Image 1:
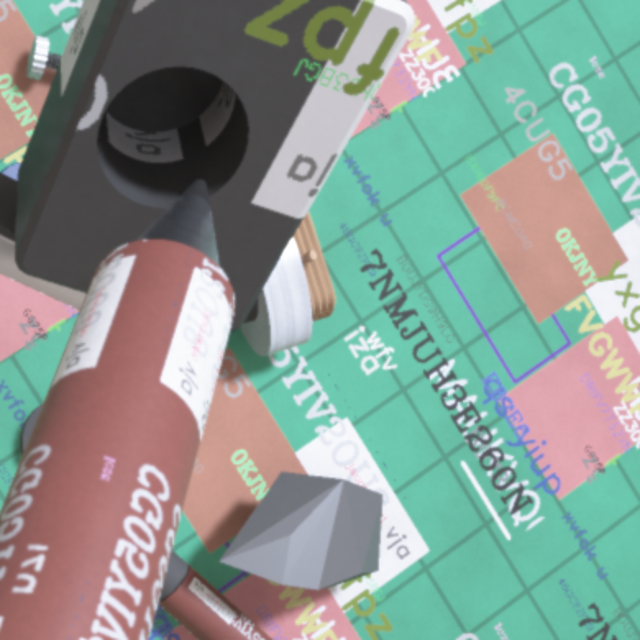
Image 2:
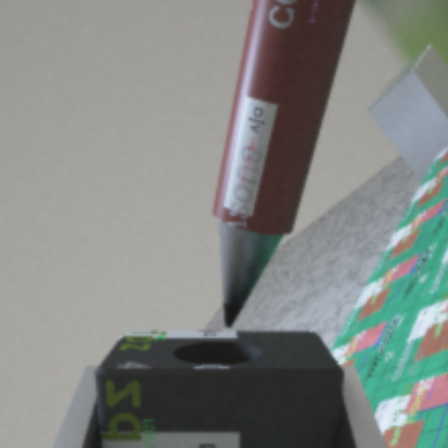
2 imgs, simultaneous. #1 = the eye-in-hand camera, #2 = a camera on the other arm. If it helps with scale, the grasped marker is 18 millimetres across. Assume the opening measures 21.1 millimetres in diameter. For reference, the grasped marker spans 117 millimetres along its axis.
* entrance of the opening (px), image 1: (172, 140)
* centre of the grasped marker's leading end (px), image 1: (199, 184)
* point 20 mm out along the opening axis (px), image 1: (185, 209)
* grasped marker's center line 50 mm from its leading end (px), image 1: (117, 436)
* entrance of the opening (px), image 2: (217, 352)
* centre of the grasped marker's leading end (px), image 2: (228, 325)
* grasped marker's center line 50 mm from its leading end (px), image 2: (282, 94)
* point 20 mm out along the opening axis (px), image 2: (217, 266)
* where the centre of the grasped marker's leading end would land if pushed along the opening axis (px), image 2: (228, 347)
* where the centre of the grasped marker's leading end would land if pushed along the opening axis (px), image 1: (195, 167)
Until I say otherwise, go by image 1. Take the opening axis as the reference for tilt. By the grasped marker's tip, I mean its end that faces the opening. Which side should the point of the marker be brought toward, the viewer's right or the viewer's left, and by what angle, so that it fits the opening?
The viewer's left, 17°
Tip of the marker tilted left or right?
Right
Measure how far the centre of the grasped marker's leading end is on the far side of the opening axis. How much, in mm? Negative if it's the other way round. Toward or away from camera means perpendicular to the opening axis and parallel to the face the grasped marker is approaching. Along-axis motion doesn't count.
+4.9
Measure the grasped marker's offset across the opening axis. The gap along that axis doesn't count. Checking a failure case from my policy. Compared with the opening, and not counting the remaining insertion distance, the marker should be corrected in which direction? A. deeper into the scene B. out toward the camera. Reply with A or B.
B
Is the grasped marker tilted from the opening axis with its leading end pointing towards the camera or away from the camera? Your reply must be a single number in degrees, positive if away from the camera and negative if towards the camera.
-3
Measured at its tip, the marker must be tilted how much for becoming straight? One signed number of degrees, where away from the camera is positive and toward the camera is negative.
+3°
